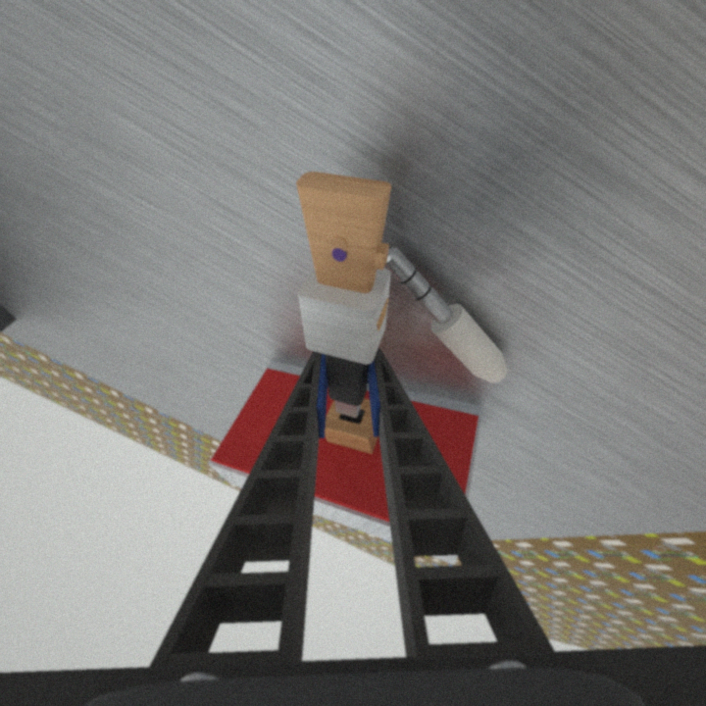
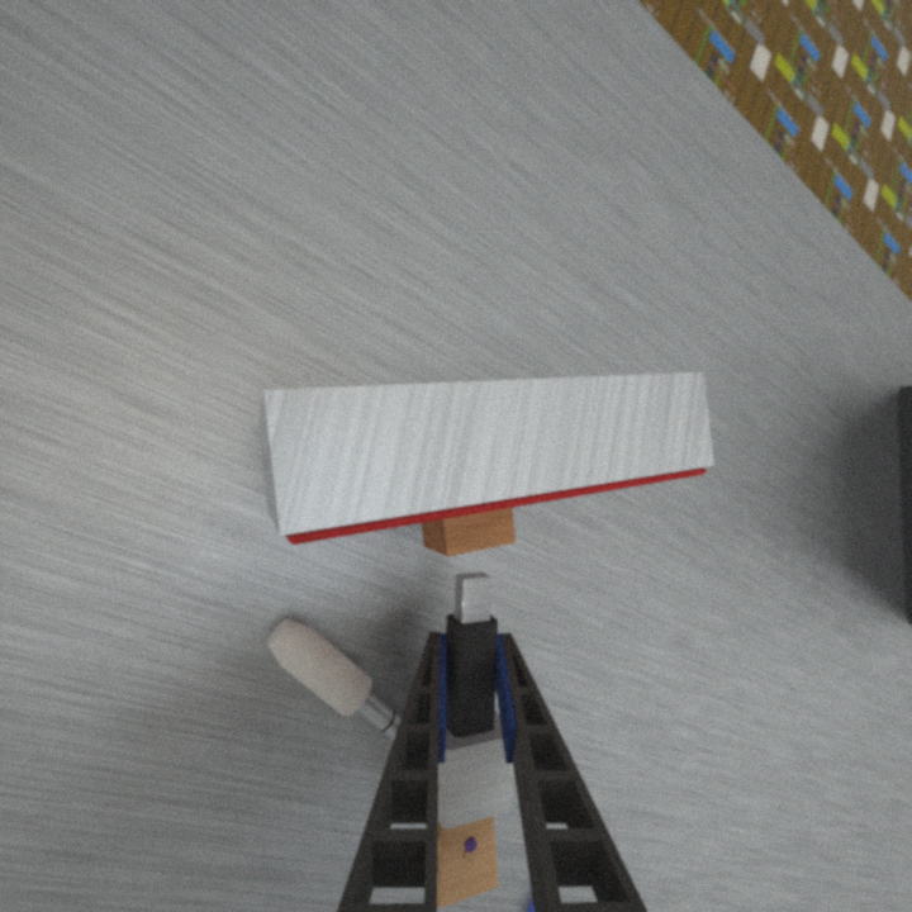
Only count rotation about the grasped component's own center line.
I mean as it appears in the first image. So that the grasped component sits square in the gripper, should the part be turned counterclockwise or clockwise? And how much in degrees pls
Counterclockwise, 20°

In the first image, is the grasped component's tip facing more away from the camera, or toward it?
Away
